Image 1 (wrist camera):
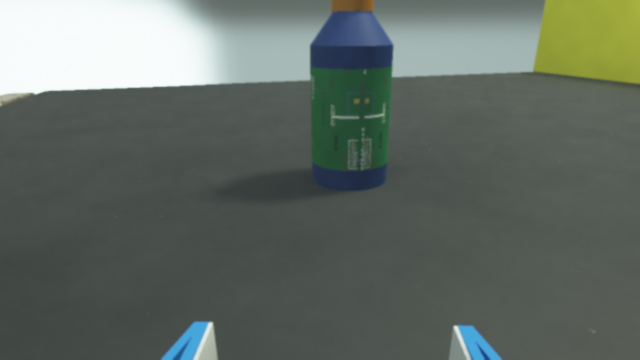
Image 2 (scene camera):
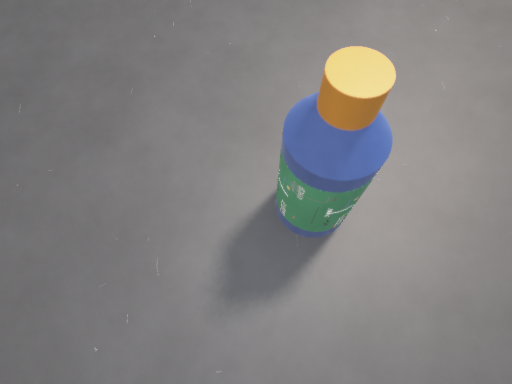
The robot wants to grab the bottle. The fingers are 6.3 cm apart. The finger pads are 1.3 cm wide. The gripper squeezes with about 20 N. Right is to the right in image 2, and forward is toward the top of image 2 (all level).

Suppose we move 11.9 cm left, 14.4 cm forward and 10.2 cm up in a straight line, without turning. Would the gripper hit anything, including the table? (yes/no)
no
